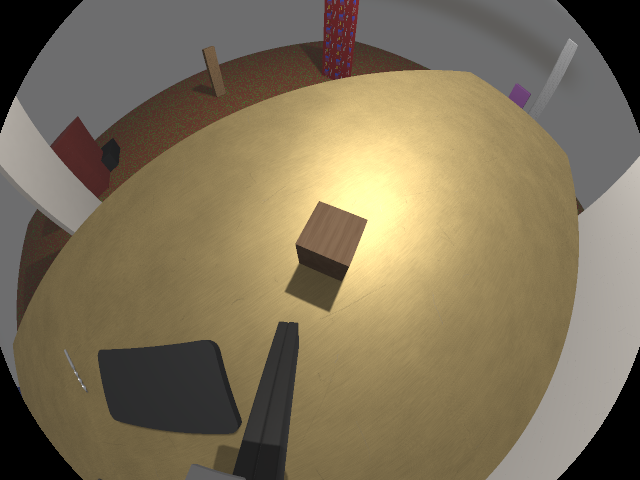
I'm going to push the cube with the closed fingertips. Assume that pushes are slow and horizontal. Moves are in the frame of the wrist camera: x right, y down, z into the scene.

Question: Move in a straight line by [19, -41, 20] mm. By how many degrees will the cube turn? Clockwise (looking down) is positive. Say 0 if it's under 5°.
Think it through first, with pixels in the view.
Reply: The push goes from [289, 333] to [320, 264].
In the view, it goes mostly up.
The center of mass is at [331, 243]. Projected to the push's height, it's at [330, 248].
The push's line passes through the center of mass.
Pushing up, through the center of mass, slides it with almost no turn.
Answer: 0
